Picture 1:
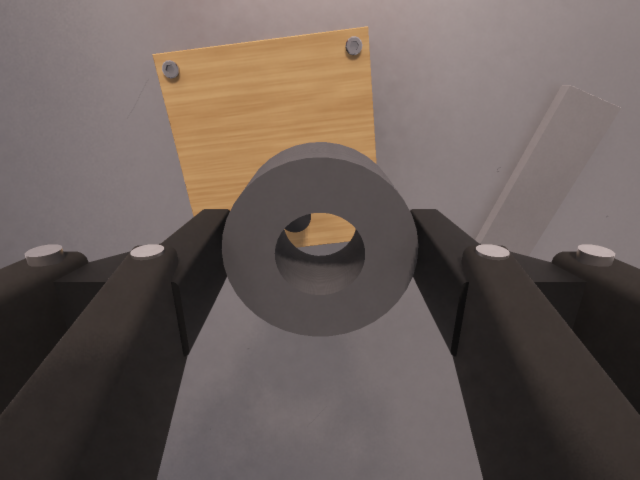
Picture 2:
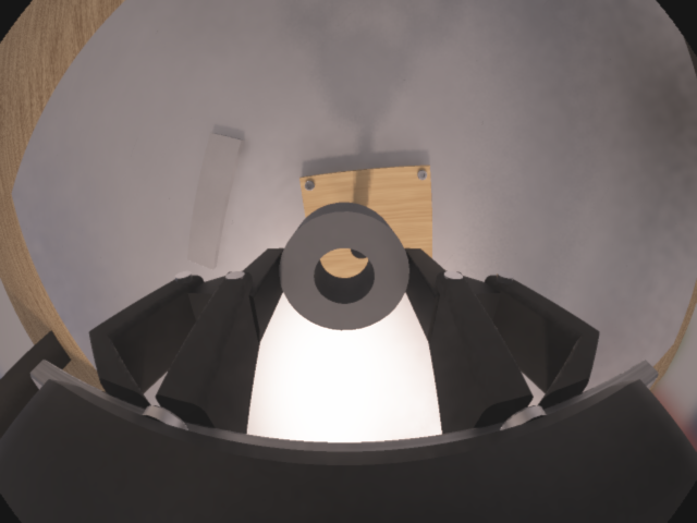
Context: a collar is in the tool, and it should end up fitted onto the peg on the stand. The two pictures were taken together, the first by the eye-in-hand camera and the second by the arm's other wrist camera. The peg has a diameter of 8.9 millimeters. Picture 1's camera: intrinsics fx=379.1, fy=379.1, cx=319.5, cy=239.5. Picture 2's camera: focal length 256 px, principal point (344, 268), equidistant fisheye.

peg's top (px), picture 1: (294, 217)
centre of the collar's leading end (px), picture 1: (320, 222)
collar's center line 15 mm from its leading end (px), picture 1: (320, 246)
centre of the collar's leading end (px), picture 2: (344, 255)
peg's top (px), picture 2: (361, 248)
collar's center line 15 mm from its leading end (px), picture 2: (344, 271)
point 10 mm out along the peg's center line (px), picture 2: (362, 257)
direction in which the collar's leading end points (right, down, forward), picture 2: [0.00, -0.38, 0.92]
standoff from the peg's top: 6.4 mm
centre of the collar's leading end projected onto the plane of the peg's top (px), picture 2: (344, 249)
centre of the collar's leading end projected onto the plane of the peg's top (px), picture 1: (319, 214)
